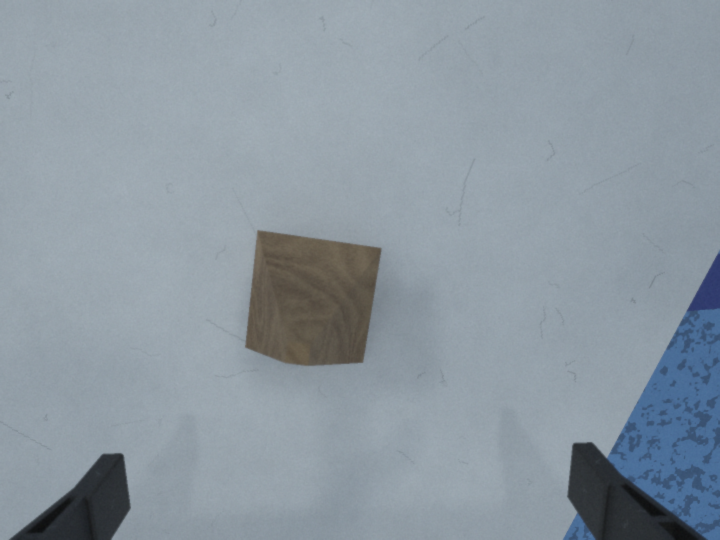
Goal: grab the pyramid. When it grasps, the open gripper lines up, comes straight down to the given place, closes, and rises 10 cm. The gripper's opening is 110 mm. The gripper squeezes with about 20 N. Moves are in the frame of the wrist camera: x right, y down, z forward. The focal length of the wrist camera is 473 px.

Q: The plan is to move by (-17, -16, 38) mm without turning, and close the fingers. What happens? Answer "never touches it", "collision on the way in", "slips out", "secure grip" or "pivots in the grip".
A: slips out

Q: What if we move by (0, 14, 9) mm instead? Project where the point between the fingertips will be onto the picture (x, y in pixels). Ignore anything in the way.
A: (351, 514)

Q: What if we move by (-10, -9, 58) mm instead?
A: (327, 383)
